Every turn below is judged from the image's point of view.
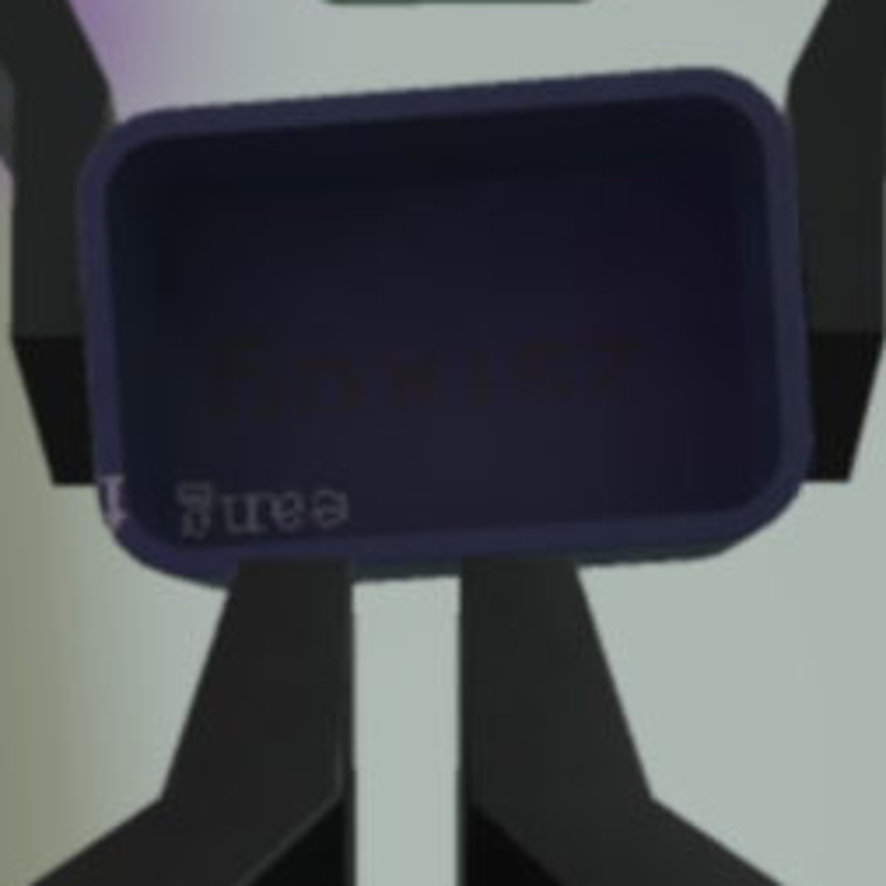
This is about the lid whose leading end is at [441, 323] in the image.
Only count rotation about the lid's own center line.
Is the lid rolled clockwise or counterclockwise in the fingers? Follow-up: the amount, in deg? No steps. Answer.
counterclockwise, 4°
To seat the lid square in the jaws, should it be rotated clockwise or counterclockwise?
clockwise
